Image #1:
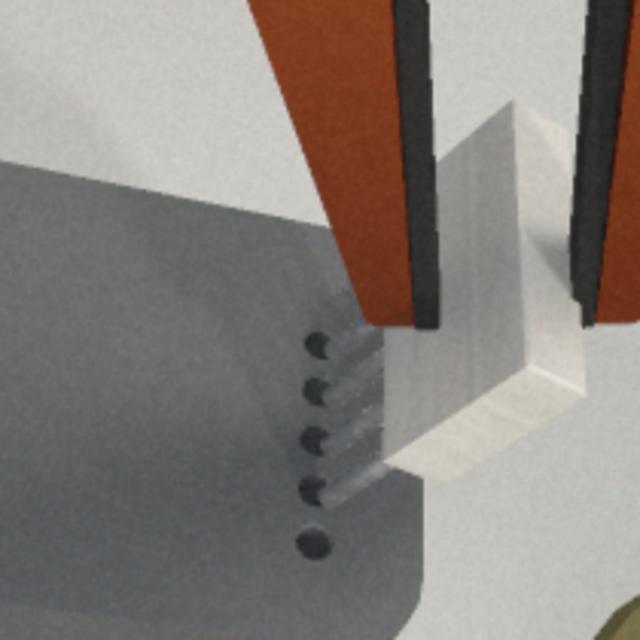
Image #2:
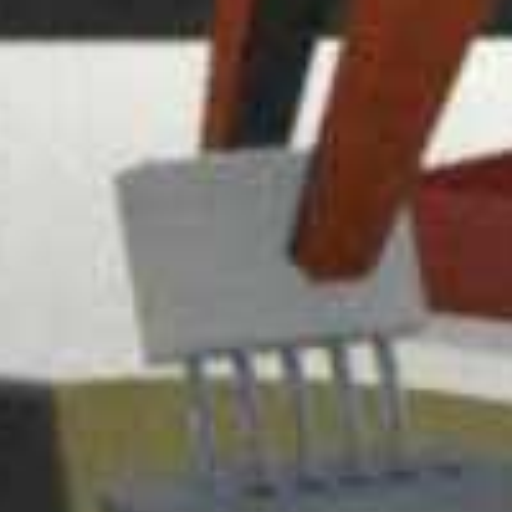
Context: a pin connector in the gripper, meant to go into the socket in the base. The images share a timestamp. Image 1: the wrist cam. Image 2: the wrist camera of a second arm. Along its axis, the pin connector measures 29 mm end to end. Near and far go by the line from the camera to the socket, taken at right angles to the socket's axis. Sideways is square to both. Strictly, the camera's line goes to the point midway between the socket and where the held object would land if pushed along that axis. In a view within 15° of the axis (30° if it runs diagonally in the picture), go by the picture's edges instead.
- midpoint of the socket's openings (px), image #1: (317, 438)
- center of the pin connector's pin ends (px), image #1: (331, 399)
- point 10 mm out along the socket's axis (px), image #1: (349, 380)
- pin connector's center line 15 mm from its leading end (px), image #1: (436, 321)
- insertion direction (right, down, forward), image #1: [-0.33, 0.49, 0.80]
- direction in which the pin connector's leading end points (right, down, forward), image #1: [-0.64, 0.42, 0.65]
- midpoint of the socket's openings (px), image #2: (354, 480)
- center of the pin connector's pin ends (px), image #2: (311, 475)
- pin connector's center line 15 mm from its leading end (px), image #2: (282, 310)
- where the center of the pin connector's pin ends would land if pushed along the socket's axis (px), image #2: (311, 482)
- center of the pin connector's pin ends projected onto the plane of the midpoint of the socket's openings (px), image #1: (329, 402)
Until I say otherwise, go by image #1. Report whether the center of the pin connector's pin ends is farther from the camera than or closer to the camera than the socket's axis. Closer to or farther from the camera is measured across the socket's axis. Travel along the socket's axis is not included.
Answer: farther
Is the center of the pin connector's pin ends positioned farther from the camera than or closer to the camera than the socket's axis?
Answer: farther
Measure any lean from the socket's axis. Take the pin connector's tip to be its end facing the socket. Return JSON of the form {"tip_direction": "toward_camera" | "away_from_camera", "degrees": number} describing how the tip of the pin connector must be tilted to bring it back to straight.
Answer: {"tip_direction": "away_from_camera", "degrees": 8.5}
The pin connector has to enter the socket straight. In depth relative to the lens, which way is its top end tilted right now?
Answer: Away from the lens
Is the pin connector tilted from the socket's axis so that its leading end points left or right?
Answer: left
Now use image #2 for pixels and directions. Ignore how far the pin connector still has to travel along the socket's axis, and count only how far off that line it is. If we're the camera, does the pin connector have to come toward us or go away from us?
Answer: away from us
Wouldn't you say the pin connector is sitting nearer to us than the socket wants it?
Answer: Yes
